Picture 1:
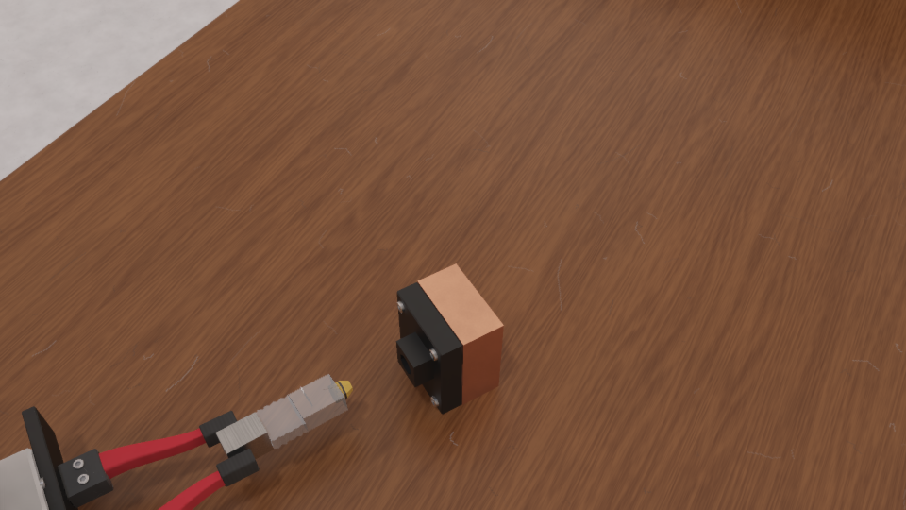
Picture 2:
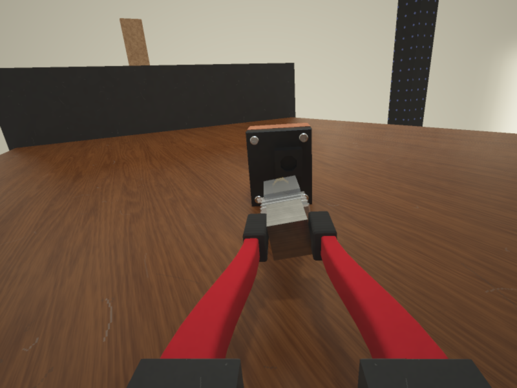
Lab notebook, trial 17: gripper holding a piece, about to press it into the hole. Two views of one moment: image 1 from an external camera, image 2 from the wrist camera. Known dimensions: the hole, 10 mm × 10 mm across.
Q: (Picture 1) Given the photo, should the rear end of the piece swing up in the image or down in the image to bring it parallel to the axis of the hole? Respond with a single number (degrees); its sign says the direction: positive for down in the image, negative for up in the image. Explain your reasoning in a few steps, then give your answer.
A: Leading end at (350, 385)
50 mm back along its center line: (251, 437)
If it were straight, that would be at (250, 433)
The difference has a component of 4.1 px down in the image
At about 2.24 px/mm, that's 4.1 / 2.24 = 1.8 mm
Its rear end leans asin(1.8 / 50) = 2° that way, so its leading end points up in the image
Answer: -2
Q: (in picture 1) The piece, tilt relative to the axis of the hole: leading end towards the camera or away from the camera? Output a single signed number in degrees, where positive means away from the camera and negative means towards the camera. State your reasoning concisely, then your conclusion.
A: If it were straight, the piece would be seen about 81° from end-on
It's seen about 79° from end-on
Its rear end leans 81 - 79 = 2° towards the camera, so its leading end points away from the camera
Answer: 2
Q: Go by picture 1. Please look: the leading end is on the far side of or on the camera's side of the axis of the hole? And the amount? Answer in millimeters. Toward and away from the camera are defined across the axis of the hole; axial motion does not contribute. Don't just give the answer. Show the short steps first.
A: Picture 1: leading end at (350, 385), hole at (405, 364)
Picture 2: leading end at (280, 183), hole at (288, 163)
Let g be the gap along the axis, d the offset away from picture 1's camera, and s the offset downward in picture 1
s ≈ -2.5 mm
In picture 1 it looks 27.5 mm out along the axis: 0.97 g + 0.23 d = 27.5
In picture 2 it looks 10.0 mm out along the axis: 0.24 g + 0.77 d + 0.59 s = 10.0
Solving: g = 26.8 mm, d = 6.6 mm
Answer: 6.6 mm to the far side
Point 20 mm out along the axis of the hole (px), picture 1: (367, 382)
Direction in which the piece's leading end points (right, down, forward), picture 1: [0.84, -0.41, 0.36]
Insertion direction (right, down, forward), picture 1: [0.86, -0.38, 0.33]
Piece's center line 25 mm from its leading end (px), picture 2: (283, 200)
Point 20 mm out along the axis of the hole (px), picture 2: (289, 172)
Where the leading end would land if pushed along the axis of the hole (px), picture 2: (280, 170)
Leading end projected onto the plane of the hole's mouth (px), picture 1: (400, 361)
